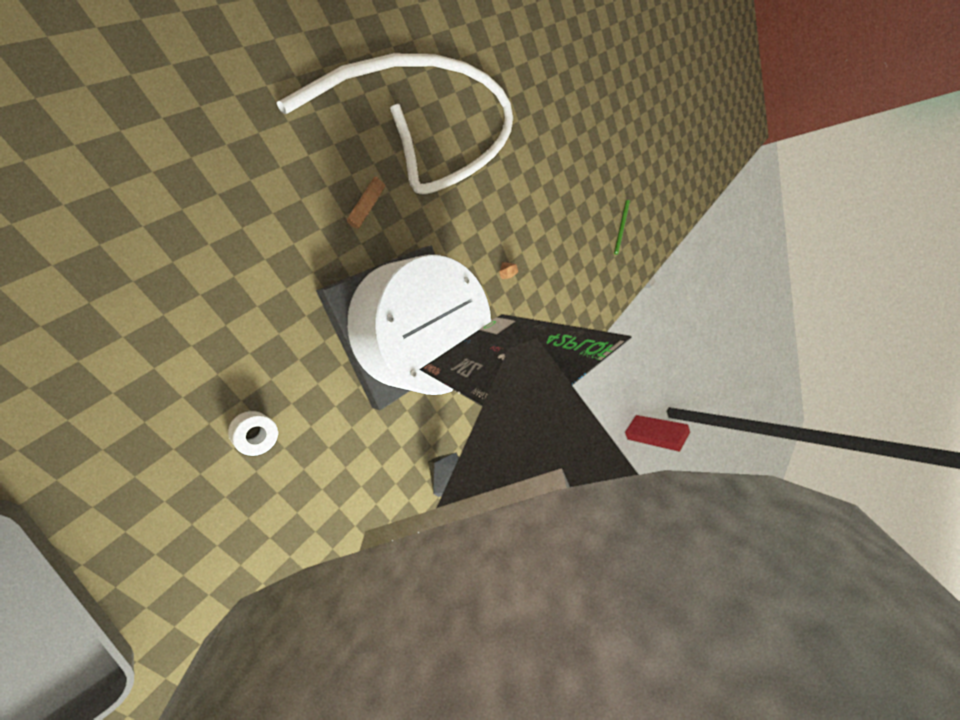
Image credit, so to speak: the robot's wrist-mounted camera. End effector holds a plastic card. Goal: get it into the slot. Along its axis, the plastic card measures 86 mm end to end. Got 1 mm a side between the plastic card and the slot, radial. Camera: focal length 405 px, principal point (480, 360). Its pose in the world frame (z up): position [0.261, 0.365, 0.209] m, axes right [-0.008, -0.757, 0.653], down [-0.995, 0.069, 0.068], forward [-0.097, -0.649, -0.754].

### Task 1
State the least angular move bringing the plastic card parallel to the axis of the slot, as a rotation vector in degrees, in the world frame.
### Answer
[11, 6, 0]
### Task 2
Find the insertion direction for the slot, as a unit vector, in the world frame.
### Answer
[0.00, 0.00, -1.00]
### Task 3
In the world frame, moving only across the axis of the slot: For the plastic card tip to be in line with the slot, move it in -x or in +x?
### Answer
+x
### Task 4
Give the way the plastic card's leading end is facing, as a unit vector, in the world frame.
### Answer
[0.11, -0.19, -0.98]
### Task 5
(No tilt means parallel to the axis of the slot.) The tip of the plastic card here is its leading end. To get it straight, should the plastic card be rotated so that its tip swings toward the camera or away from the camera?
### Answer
Toward the camera
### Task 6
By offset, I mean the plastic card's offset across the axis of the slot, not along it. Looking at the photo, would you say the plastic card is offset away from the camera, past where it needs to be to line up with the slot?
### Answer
No
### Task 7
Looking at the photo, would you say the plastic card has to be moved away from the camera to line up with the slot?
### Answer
Yes
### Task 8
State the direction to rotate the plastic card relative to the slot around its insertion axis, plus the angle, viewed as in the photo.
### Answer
clockwise, 7°
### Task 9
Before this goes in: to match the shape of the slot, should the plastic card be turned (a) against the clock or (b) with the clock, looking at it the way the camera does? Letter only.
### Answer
b
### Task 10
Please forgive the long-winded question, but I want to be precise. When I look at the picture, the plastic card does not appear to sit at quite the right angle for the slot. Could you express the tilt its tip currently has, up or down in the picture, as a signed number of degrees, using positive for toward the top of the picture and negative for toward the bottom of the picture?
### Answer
+7°
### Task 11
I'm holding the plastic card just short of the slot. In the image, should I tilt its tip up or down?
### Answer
Down
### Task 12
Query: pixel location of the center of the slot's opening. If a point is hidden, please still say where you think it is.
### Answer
(439, 317)
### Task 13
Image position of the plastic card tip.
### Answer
(461, 340)
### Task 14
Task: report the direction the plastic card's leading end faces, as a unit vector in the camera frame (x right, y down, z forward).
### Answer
[-0.49, -0.19, 0.85]
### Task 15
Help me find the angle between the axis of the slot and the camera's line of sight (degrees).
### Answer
35°
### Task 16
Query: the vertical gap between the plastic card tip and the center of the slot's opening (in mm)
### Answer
37 mm
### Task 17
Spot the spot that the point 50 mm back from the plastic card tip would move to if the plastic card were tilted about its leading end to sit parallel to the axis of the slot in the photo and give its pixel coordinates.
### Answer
(535, 344)
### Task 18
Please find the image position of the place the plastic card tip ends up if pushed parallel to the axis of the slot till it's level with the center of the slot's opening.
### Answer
(422, 338)
